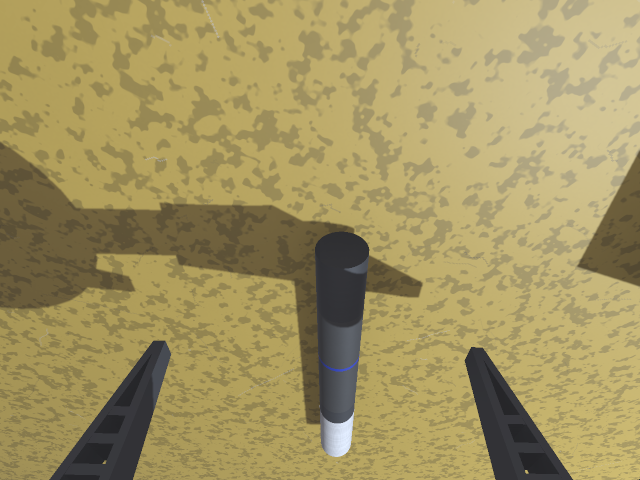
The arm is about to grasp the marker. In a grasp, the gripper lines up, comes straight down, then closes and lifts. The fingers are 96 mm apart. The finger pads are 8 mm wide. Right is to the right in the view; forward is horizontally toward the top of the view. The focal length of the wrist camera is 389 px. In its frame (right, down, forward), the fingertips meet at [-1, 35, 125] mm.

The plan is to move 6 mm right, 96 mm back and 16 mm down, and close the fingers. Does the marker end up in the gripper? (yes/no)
yes
